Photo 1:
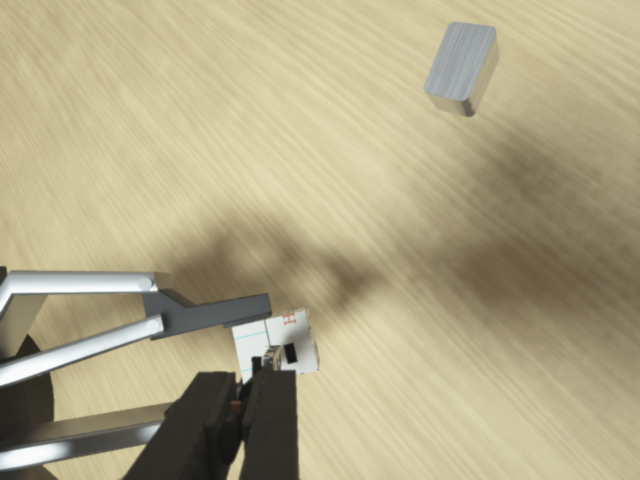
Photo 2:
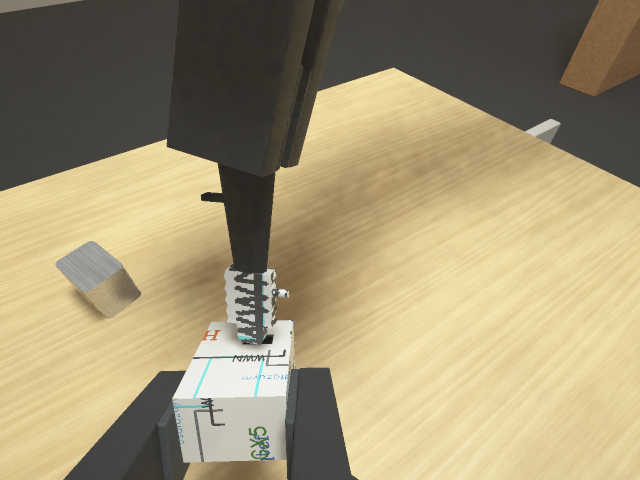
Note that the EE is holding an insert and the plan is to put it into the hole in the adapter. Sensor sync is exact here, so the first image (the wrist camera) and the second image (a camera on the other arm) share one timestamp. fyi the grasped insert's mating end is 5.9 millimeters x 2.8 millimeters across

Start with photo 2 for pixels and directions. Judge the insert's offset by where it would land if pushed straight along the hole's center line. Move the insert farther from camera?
Yes
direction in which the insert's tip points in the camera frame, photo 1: [0.05, 0.04, 1.00]
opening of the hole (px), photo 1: (290, 353)
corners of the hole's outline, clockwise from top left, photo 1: (284, 345), (292, 343), (296, 361), (288, 363)
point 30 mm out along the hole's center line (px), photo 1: (278, 378)
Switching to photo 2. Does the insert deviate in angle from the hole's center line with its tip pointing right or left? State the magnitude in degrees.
left, 2°
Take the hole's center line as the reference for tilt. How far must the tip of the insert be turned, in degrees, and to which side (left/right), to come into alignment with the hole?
2 degrees, right
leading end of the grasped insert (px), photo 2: (253, 340)
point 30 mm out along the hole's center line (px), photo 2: (248, 216)
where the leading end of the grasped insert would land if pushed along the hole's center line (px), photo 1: (279, 354)
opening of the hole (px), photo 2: (258, 339)
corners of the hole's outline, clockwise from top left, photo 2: (246, 335), (272, 335), (270, 343), (243, 343)
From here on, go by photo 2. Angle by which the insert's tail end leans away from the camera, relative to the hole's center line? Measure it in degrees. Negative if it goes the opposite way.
-2
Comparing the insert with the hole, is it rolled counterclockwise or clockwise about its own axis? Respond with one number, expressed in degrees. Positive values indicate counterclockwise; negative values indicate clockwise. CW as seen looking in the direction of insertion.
-12
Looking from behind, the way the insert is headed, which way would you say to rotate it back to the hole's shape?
Counterclockwise.
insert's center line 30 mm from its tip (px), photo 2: (248, 211)
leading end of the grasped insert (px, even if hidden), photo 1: (278, 356)
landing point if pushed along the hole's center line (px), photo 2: (253, 349)
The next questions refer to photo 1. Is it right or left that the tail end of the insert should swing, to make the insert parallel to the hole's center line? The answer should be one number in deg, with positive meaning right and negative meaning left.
1
